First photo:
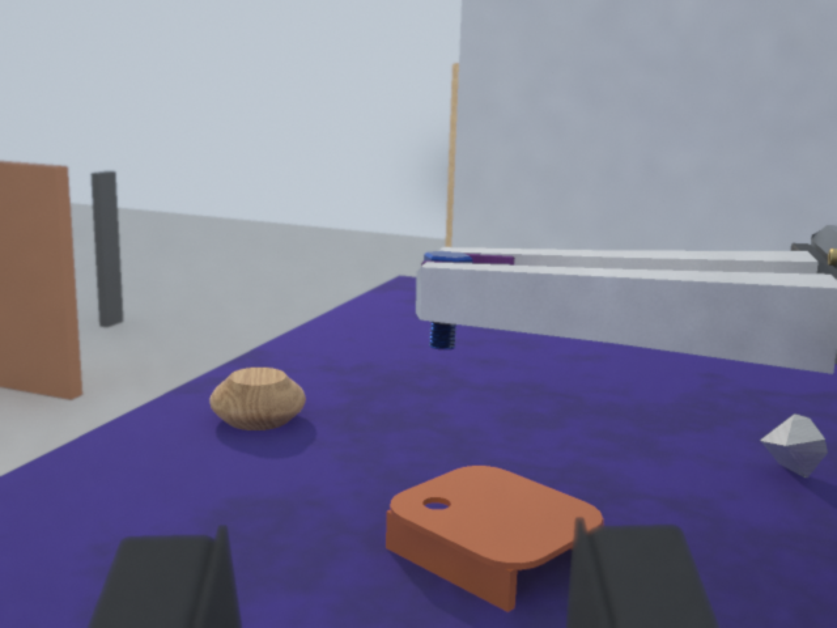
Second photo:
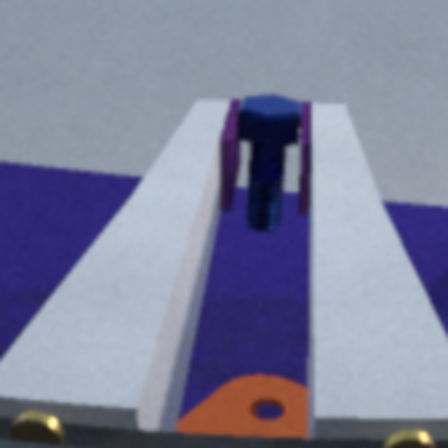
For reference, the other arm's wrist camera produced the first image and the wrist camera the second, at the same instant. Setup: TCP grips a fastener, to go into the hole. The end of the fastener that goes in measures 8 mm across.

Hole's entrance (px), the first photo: (436, 503)
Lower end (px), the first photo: (442, 347)
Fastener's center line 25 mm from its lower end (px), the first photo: (447, 262)
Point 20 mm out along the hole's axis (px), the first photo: (439, 442)
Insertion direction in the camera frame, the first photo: [-0.03, 0.97, 0.25]
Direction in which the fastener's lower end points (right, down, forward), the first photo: [-0.06, 0.98, 0.21]
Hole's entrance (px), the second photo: (266, 409)
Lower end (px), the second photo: (262, 224)
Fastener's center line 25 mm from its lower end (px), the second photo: (270, 115)
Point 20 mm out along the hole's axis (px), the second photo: (267, 342)
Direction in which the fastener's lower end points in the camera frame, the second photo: [-0.08, 0.93, 0.37]
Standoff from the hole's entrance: 51 mm
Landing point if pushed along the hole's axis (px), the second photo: (261, 409)
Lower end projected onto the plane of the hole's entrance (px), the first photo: (436, 505)
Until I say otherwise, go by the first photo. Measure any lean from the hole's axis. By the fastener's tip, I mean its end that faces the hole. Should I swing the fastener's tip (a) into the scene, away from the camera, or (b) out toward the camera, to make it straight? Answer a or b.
a
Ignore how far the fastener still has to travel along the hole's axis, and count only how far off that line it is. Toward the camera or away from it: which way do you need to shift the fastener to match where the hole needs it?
Away
